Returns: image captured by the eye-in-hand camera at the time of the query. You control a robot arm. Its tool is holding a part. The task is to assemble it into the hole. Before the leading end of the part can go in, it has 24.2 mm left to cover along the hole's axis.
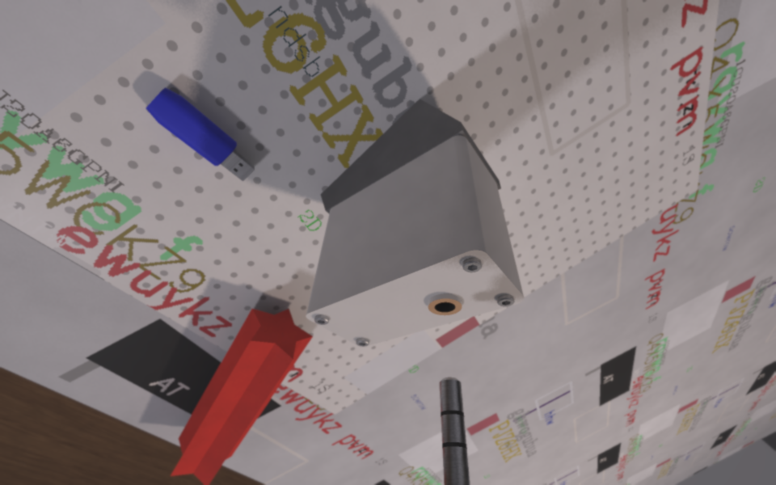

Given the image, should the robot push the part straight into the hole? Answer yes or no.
Yes. It's lined up and straight, so guide it straight in.
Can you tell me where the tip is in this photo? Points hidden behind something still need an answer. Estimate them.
x=449, y=379
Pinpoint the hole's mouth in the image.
x=444, y=307
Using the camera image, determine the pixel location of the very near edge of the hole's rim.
x=444, y=301
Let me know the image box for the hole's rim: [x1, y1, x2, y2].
[434, 301, 455, 312]
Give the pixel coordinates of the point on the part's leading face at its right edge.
x=457, y=379
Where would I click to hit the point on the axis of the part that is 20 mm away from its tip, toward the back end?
x=455, y=460
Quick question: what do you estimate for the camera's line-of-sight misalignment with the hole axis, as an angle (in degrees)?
61°
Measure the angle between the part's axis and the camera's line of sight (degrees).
72°
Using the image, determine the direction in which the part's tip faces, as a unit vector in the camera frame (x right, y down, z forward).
[0.05, -0.77, 0.64]
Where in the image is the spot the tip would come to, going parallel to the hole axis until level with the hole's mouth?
x=445, y=306
